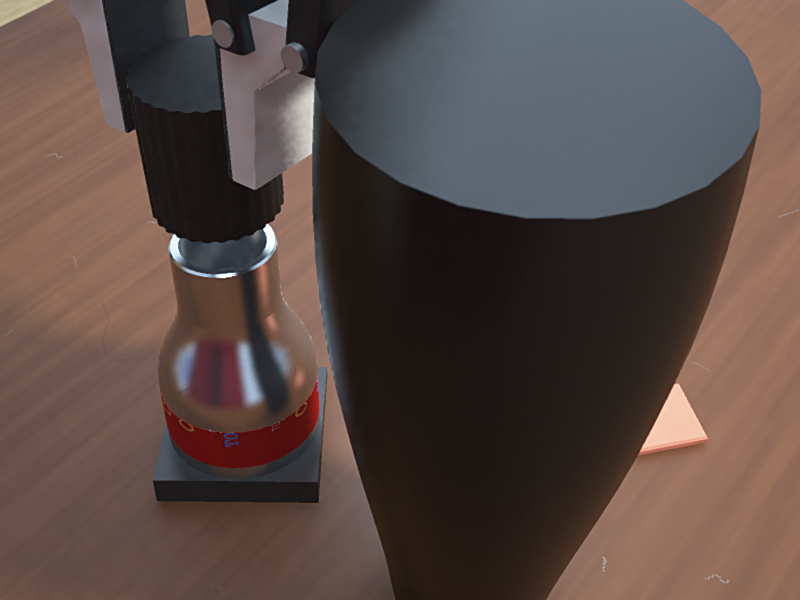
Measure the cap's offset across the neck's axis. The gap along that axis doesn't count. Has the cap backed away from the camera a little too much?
Yes
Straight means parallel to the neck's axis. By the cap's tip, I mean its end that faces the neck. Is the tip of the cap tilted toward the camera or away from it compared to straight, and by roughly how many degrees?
Away from the camera, 3.7°
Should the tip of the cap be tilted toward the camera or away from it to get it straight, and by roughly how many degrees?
Toward the camera, 3.7°
